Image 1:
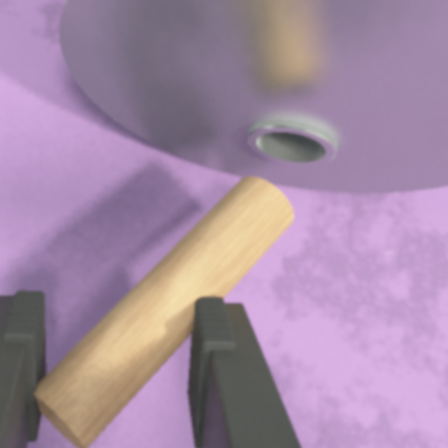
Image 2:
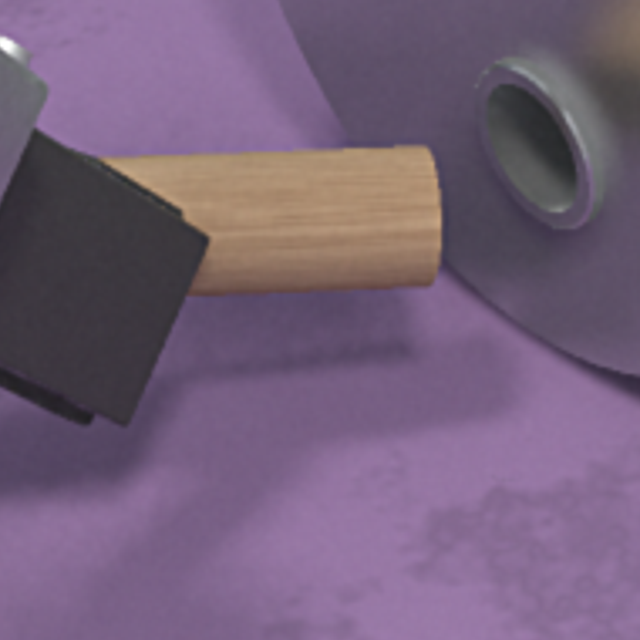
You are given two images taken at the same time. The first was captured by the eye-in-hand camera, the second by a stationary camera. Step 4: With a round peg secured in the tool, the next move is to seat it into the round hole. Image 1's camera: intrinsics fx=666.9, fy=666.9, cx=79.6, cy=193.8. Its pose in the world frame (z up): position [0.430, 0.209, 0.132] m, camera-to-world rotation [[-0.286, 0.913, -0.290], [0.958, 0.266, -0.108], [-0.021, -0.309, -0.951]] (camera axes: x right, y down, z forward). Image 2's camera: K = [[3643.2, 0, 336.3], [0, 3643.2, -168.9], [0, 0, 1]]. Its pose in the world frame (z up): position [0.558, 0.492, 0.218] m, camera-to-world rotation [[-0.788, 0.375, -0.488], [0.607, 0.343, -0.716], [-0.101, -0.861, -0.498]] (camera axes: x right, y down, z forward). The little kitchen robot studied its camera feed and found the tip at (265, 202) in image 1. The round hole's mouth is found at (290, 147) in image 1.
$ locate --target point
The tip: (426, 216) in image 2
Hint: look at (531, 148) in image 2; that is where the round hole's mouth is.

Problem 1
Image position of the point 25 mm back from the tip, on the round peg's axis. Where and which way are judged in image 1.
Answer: (195, 275)
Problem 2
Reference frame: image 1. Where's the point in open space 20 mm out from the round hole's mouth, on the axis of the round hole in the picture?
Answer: (272, 229)
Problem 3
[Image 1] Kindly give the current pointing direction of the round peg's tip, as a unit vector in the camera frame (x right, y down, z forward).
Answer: [0.69, -0.62, 0.37]
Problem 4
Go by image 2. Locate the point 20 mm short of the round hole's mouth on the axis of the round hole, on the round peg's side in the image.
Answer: (386, 227)
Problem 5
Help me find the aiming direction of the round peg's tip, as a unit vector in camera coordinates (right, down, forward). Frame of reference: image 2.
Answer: [0.98, -0.02, 0.18]
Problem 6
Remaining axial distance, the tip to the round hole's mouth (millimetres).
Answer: 13.1 mm
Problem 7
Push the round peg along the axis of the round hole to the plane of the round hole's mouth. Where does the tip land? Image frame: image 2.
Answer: (520, 165)
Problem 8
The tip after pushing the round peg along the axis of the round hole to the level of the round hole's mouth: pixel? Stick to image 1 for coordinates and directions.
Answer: (276, 150)
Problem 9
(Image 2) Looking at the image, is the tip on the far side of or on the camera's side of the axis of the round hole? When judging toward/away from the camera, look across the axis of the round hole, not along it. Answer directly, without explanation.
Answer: Far side
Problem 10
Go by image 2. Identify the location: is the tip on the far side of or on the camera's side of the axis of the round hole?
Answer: Far side
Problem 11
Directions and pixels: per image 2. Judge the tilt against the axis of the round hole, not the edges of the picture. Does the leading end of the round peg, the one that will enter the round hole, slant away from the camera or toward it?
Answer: toward
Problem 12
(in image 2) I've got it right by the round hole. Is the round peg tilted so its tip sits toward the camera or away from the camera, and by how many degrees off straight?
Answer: Tip toward the camera, 14.6°
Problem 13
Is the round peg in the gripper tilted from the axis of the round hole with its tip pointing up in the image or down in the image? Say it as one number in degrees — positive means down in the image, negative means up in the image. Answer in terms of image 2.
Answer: 26.0
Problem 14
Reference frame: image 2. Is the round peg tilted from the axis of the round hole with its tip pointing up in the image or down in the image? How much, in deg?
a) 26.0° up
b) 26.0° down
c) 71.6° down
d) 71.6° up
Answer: b
